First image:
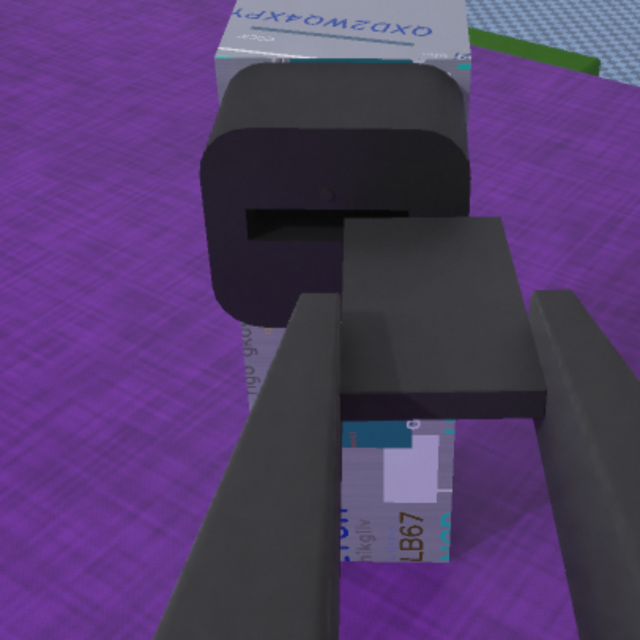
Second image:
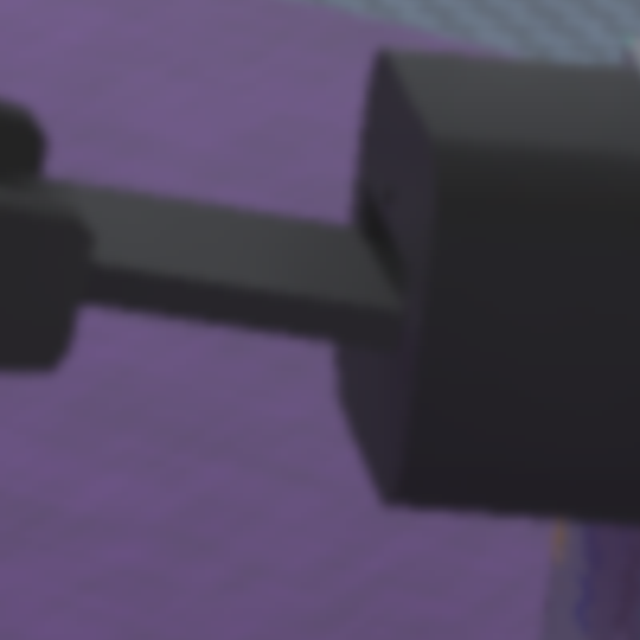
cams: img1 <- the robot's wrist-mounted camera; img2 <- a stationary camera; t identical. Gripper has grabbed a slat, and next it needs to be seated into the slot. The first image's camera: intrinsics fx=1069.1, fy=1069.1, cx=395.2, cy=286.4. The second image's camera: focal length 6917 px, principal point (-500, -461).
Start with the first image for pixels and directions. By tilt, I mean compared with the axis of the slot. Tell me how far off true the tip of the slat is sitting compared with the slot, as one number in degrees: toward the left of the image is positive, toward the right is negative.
2.3°
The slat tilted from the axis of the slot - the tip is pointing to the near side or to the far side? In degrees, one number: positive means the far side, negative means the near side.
5.4
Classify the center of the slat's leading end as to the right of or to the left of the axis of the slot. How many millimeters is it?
15.1 mm right
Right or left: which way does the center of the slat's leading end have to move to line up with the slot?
Left
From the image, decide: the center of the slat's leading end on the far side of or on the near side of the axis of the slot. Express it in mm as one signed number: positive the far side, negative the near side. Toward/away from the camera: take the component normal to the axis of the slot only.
-2.3
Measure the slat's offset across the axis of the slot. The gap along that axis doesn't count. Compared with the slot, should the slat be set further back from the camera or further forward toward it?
Further back
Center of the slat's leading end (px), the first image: (422, 229)
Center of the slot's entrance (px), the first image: (327, 225)
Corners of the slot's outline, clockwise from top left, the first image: (245, 208), (409, 210), (408, 242), (248, 240)
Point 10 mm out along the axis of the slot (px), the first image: (323, 259)
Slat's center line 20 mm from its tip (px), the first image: (429, 292)
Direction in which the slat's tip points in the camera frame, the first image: [-0.03, -0.49, 0.87]
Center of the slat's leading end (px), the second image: (376, 288)
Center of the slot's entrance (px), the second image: (382, 252)
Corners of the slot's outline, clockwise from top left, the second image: (366, 180), (407, 267), (400, 326), (358, 237)
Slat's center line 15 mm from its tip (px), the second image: (225, 265)
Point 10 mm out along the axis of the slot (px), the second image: (281, 244)
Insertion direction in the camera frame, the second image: [1.00, 0.08, 0.05]
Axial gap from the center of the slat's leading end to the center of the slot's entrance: 3.1 mm
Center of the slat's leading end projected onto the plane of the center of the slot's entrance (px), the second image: (409, 291)
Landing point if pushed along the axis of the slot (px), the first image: (422, 219)
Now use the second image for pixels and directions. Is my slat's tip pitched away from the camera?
Yes.
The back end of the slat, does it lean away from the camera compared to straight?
No
